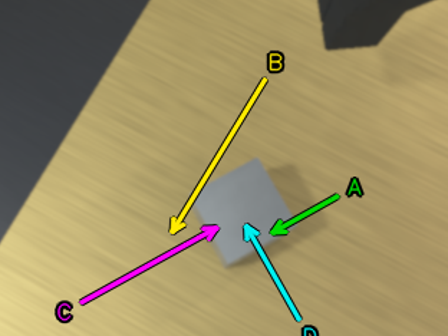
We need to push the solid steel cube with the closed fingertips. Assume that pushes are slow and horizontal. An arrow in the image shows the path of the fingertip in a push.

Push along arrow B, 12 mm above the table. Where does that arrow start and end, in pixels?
From (264, 79) to (172, 231)

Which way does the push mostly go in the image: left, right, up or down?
down

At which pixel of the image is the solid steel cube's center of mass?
(240, 215)

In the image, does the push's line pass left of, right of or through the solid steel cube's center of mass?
Left of it

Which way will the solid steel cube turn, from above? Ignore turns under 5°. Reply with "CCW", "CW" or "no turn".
CCW
